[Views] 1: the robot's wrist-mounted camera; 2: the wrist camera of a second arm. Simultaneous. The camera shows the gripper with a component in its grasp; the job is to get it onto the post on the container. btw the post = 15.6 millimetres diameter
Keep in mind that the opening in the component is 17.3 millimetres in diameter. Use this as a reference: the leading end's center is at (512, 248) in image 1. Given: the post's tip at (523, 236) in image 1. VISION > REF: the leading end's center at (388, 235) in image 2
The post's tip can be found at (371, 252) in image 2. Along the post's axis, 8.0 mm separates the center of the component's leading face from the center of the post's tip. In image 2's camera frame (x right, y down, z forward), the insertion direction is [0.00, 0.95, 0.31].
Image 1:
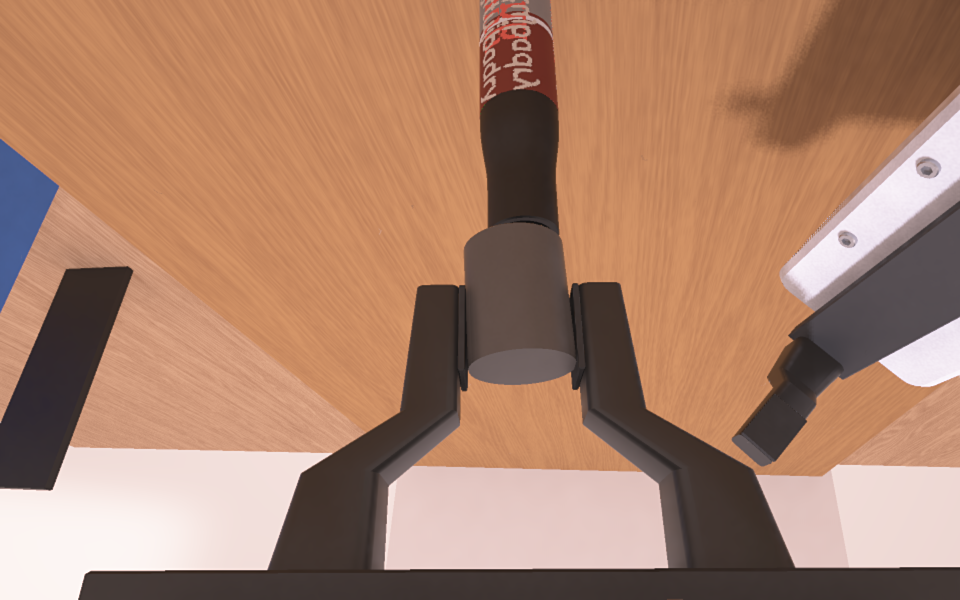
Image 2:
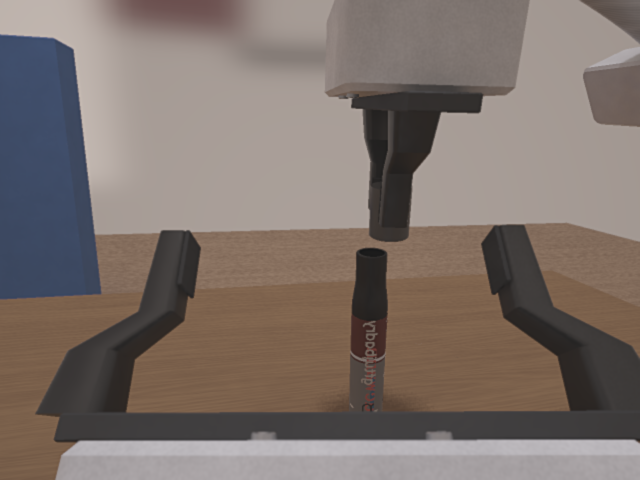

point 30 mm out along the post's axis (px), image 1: (528, 366)
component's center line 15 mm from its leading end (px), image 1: (518, 316)
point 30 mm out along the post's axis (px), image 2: (374, 193)
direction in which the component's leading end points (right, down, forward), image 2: [0.01, 0.94, 0.35]
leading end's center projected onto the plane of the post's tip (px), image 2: (387, 250)
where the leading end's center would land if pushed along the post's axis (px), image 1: (511, 215)
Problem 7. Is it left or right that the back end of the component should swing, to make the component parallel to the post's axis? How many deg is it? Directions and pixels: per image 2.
0°
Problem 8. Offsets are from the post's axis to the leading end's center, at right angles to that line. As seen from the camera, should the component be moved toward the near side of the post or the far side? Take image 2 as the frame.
near
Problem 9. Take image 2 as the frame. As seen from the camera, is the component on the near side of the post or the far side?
far
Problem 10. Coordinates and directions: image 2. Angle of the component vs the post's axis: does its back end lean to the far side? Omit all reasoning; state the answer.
no
